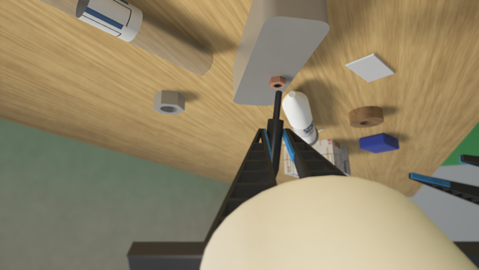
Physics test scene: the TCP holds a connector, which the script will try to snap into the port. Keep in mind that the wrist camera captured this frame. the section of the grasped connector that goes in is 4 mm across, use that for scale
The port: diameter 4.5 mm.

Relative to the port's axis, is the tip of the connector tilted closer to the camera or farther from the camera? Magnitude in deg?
closer, 7°

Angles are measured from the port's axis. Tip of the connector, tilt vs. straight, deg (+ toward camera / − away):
7°

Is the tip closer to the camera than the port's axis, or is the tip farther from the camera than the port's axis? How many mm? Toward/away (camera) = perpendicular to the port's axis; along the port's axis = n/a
closer, 8.1 mm

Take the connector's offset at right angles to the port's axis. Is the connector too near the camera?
Yes

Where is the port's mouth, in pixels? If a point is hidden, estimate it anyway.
(277, 85)

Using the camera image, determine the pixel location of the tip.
(279, 91)

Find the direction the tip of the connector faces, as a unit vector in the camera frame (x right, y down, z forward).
[0.12, -0.98, 0.15]

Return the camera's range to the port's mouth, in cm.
19.7 cm

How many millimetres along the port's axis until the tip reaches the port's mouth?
7.7 mm

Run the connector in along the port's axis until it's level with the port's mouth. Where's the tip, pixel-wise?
(278, 79)

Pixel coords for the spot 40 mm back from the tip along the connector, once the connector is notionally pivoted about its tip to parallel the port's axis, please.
(281, 156)
